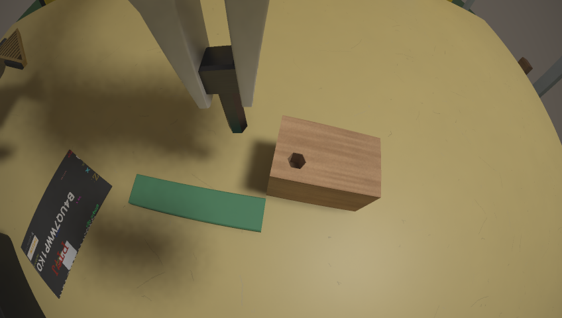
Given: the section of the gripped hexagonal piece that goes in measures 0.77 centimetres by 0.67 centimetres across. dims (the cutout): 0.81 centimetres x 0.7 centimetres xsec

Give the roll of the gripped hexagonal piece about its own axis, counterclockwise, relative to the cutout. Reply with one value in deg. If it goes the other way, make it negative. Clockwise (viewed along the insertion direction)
+10
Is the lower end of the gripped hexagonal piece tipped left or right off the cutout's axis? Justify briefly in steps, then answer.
Lower end at x=238, y=126
30 mm back along its center line: x=223, y=72
If it were straight, that would be at x=234, y=73
The difference has a component of 10.8 px left
At about 3.23 px/mm, that's 10.8 / 3.23 = 3.3 mm
Its tail end leans asin(3.3 / 30) = 6° that way, so its lower end points right
=> Right
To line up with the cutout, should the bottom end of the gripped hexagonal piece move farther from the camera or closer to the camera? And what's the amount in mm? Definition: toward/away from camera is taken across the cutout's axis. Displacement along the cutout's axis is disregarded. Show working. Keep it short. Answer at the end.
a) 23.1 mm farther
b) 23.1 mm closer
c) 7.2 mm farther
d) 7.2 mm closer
Lower end at x=238, y=126, cutout at x=296, y=160
Gap along the axis ≈ 9.8 mm
Pushed straight in, it lands at x=239, y=138
Its miss has a component of 14.9 px farther from the camera
Scale that way ≈ 2.06 px/mm
Offset = 14.9 / 2.06 = 7.2 mm
=> d
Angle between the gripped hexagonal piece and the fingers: 6 degrees
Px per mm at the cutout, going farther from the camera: 2.1
